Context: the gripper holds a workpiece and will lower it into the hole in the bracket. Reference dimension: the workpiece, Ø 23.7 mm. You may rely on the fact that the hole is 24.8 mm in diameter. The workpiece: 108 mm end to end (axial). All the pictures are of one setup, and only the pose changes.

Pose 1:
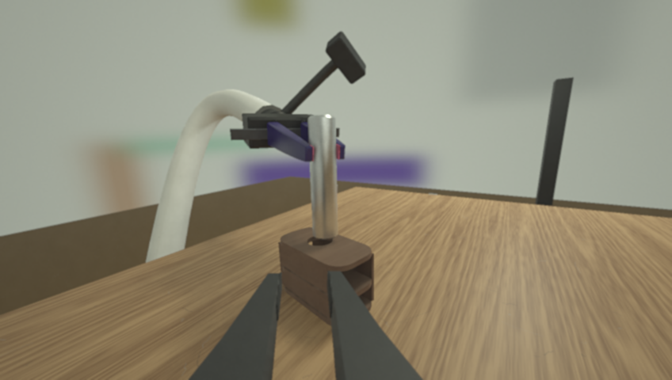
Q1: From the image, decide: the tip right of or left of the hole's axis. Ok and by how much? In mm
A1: 5.3 mm right
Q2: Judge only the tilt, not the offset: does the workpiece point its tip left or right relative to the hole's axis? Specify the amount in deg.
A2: 1° left
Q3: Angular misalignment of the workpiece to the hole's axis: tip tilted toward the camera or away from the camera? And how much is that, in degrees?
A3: 1° toward
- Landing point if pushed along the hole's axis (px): (325, 241)
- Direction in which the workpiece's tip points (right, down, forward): [0.02, 0.98, 0.20]
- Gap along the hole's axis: 5.2 mm

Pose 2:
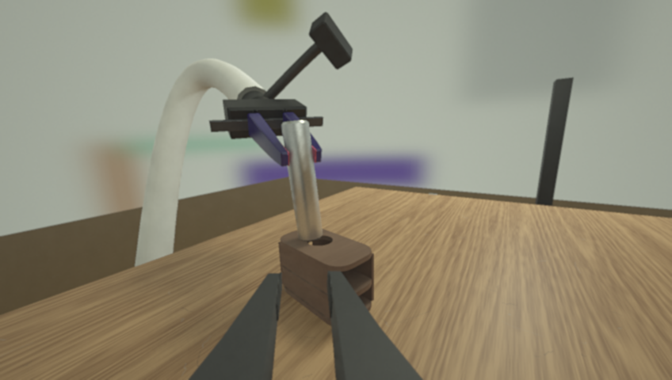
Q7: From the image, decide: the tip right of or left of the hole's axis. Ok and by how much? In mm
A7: 8.5 mm left
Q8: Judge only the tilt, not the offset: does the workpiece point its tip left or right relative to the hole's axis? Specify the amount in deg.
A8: 4° right
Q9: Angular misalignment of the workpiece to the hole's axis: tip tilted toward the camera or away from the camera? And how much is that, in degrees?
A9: 0°
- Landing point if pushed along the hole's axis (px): (310, 238)
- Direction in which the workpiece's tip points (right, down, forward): [0.10, 0.97, 0.23]
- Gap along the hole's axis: 1.9 mm

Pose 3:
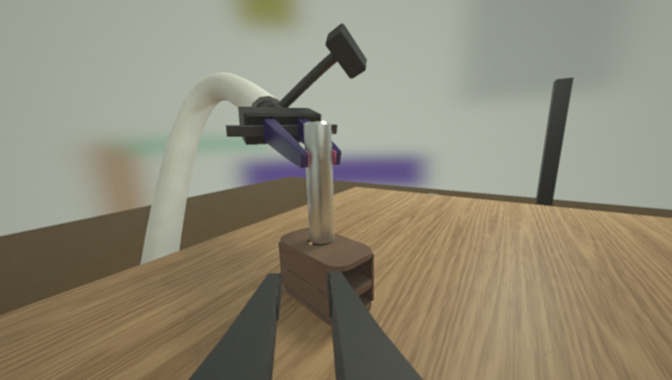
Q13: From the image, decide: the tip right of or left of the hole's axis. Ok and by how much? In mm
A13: 2.1 mm right
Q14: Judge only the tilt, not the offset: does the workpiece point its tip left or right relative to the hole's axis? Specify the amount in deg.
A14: 0°
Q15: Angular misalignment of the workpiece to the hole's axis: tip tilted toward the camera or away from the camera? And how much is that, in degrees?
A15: 0°
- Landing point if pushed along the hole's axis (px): (322, 240)
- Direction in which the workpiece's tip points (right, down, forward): [0.03, 0.97, 0.22]
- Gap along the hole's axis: 0.2 mm

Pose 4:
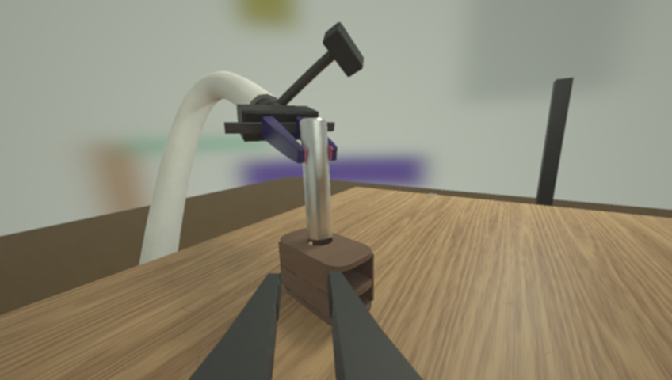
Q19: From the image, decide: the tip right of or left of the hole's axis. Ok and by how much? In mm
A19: 0.2 mm right
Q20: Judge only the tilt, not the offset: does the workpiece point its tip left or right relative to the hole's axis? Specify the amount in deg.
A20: 1° right
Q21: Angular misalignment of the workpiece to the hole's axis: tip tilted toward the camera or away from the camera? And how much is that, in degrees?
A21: 3° toward
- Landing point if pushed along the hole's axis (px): (320, 240)
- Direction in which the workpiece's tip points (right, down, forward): [0.04, 0.98, 0.17]
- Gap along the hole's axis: 3.3 mm

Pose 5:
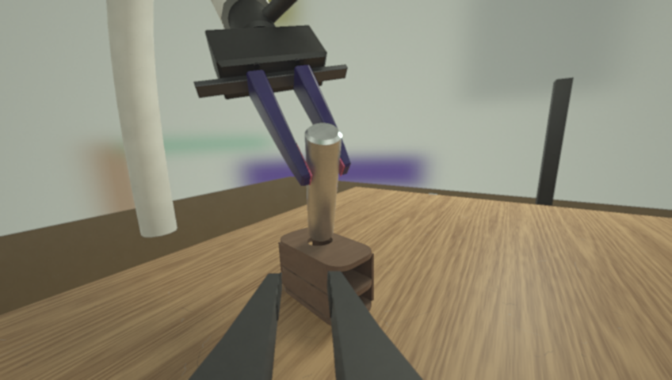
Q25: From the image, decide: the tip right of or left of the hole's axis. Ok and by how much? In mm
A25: 1.1 mm right
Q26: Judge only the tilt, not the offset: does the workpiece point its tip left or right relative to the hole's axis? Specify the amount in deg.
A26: 2° left
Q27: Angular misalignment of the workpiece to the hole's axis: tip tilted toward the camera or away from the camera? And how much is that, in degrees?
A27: 33° away
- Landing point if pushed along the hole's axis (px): (321, 241)
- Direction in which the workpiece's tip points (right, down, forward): [-0.06, 0.70, 0.71]
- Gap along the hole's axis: 9.2 mm
